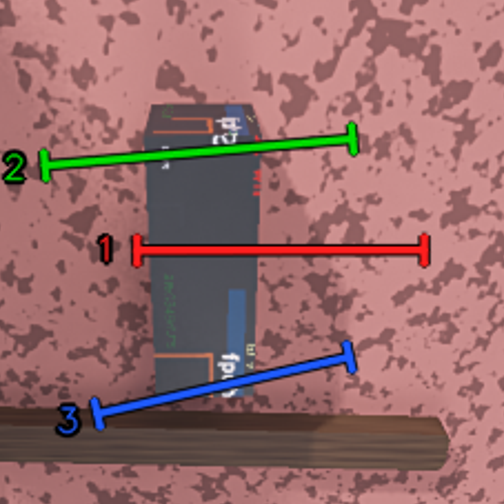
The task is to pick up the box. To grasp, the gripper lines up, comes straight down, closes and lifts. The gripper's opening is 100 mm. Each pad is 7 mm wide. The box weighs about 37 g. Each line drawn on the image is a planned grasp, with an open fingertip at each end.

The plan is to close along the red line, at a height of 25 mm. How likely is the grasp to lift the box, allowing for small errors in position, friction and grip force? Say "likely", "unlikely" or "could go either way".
likely
